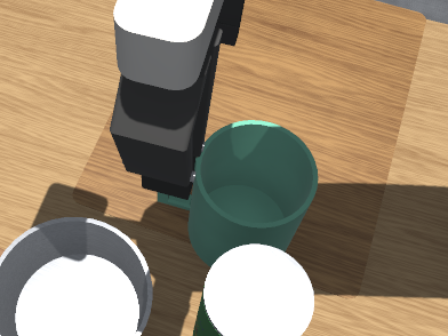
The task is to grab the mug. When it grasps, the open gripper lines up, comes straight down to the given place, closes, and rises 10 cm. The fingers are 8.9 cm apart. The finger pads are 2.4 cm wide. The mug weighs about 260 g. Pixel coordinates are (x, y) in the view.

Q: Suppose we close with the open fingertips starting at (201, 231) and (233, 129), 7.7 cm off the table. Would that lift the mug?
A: Yes.
